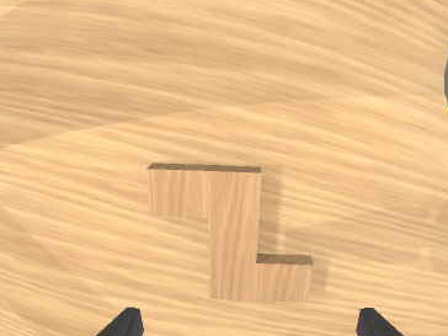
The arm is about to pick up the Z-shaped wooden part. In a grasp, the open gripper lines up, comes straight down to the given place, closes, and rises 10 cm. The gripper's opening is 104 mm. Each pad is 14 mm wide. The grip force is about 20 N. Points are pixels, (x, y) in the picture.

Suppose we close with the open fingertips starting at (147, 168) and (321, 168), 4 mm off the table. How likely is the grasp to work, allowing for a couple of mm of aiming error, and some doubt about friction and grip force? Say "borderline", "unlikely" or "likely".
borderline
